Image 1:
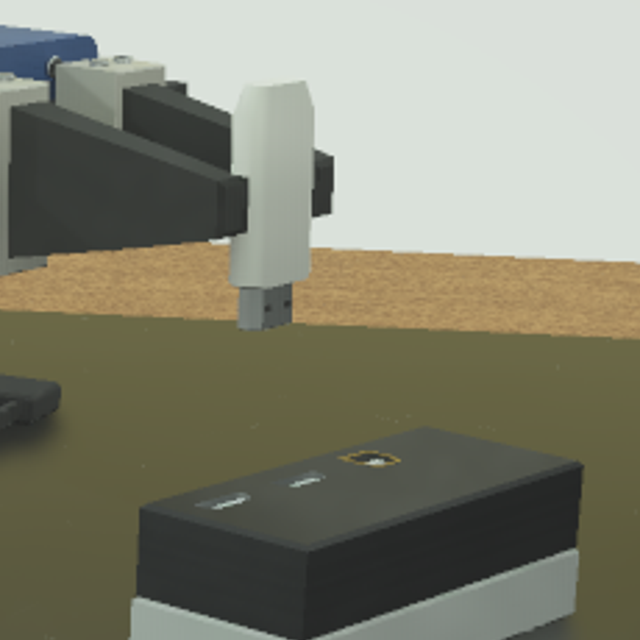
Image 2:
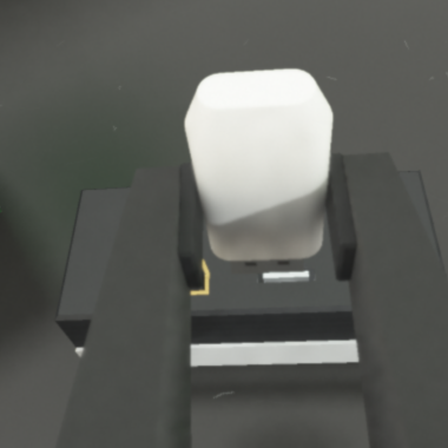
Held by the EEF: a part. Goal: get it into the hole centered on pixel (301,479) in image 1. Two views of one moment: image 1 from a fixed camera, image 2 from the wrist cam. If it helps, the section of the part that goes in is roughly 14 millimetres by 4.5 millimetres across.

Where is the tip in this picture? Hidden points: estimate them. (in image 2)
(267, 263)
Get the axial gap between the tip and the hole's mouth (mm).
28.7
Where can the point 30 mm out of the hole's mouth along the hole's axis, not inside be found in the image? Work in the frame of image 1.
(310, 332)
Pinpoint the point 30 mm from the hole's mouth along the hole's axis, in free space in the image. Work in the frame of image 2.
(281, 204)
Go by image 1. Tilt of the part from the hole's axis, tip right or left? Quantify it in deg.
2 deg right
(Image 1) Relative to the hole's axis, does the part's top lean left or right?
Left
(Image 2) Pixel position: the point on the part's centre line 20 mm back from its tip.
(263, 208)
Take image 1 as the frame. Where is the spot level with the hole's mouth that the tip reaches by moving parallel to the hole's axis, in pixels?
(259, 463)
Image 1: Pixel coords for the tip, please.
(267, 325)
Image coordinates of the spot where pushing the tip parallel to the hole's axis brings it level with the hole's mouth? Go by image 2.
(273, 323)
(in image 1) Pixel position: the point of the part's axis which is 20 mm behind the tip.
(270, 226)
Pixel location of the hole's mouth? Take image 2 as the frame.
(285, 273)
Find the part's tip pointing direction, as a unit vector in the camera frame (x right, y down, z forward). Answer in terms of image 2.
[0.10, 0.61, 0.79]
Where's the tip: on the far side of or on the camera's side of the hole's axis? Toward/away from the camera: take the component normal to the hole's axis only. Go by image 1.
Far side
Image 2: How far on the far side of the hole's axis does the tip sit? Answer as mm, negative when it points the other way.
-13.0
